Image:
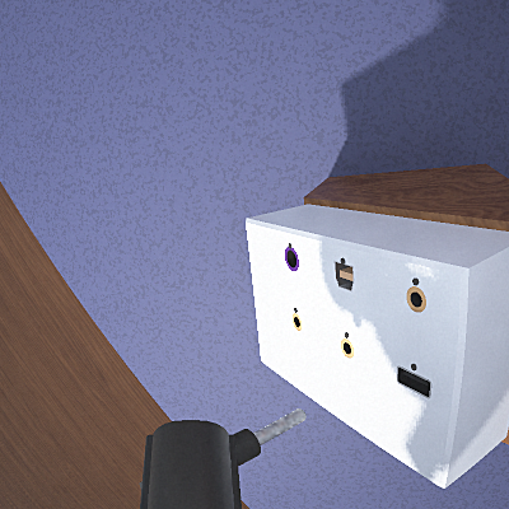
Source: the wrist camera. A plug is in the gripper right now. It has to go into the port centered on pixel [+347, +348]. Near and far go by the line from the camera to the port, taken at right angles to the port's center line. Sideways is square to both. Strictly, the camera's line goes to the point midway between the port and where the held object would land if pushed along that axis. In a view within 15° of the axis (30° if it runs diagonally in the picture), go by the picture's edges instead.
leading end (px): [302, 413]
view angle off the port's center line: 56.6 degrees
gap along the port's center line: 27.3 mm
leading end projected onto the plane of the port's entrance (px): [376, 378]
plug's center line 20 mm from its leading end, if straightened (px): [237, 440]
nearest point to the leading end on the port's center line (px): [275, 378]
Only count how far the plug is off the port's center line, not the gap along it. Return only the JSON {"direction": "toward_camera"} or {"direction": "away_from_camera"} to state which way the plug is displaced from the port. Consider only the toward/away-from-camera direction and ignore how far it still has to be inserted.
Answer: {"direction": "toward_camera"}
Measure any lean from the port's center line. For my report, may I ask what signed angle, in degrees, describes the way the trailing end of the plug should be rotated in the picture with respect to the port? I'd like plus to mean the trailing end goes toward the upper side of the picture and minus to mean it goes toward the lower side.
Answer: +5.2°
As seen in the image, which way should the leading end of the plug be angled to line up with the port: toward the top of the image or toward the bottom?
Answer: bottom
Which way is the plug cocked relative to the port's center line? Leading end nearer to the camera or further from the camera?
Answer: further
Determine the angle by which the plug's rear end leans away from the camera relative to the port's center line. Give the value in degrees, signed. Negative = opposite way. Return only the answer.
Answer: -9.0
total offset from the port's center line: 15.1 mm
